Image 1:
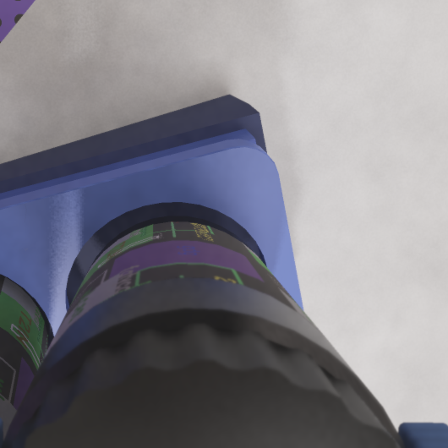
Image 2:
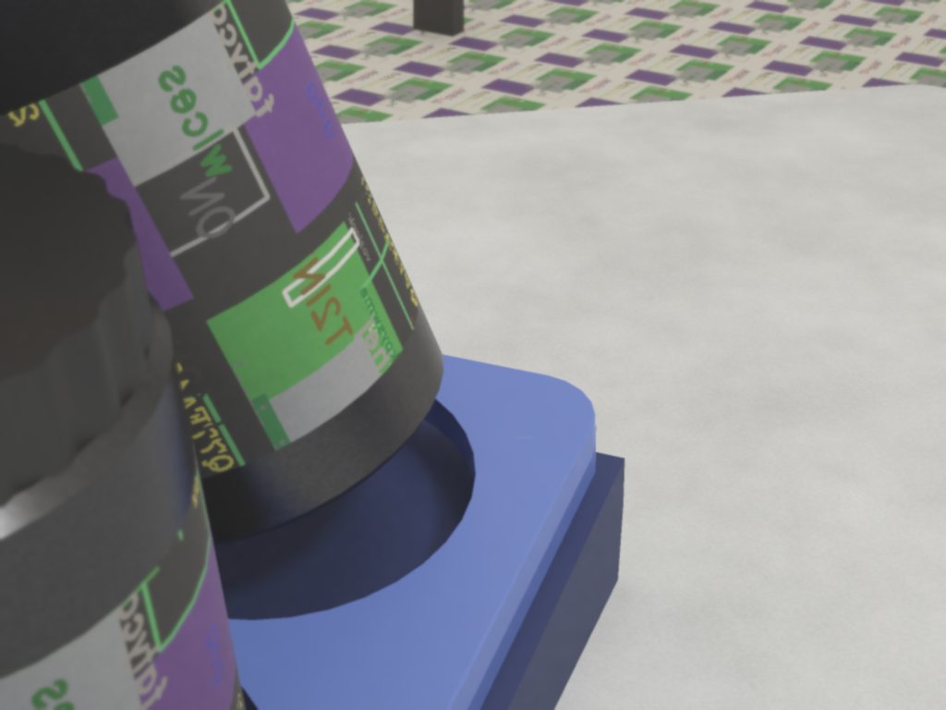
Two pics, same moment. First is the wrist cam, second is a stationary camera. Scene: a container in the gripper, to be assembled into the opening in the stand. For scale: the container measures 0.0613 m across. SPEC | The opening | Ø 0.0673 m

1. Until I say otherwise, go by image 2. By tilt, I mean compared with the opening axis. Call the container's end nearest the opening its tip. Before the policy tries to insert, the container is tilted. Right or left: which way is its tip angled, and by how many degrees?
Right, 17 degrees
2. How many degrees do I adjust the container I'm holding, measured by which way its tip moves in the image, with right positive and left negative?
-17°
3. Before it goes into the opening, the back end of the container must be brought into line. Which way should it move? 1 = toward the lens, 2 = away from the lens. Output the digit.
1
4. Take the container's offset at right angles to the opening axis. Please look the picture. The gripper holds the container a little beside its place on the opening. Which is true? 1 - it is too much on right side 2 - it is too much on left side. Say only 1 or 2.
1
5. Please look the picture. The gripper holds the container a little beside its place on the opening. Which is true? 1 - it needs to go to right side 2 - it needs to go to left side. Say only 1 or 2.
2
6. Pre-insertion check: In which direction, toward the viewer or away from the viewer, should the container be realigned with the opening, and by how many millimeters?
Toward the viewer, 1.0 mm
